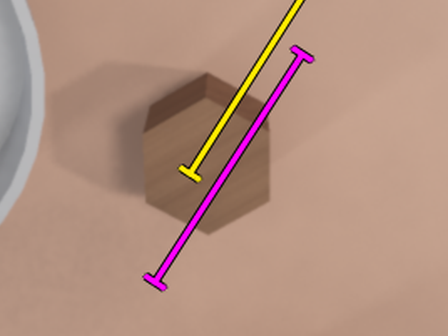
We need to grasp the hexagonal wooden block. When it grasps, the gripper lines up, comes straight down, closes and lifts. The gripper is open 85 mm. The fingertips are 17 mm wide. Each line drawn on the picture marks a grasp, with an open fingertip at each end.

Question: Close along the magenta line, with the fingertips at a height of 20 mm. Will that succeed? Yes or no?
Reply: Yes
